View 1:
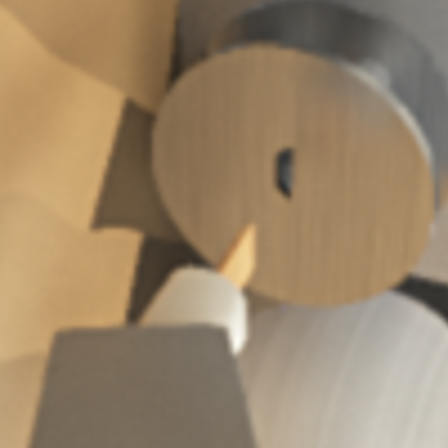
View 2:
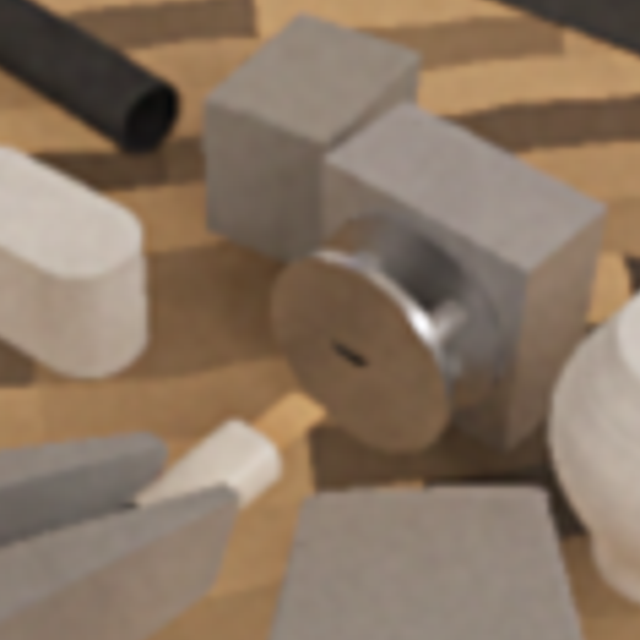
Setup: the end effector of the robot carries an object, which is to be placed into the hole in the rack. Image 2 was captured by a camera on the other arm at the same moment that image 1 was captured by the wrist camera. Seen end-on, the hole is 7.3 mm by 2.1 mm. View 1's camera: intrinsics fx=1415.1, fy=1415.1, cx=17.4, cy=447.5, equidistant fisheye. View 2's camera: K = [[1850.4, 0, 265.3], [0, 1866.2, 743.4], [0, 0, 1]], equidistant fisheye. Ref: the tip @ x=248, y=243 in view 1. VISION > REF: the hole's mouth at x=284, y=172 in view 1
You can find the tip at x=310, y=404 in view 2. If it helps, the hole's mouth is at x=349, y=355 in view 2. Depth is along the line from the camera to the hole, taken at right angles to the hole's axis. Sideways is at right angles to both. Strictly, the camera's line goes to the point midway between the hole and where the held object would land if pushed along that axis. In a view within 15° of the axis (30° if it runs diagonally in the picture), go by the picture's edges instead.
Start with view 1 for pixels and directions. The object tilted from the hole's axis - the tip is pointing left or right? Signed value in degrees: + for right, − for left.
-1
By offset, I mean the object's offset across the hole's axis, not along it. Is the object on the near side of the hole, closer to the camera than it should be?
No
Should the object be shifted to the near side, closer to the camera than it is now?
Yes
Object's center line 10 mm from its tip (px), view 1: x=216, y=294
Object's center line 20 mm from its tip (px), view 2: x=220, y=476
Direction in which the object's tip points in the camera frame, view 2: [0.67, -0.61, 0.43]
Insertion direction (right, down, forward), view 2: [0.66, -0.62, 0.42]
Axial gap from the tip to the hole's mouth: 12 mm
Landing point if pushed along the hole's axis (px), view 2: x=361, y=362
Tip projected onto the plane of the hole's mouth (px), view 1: x=284, y=188
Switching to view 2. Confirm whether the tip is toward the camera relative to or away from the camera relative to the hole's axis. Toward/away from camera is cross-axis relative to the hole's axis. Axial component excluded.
Toward
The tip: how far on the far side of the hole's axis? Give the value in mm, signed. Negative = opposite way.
-1
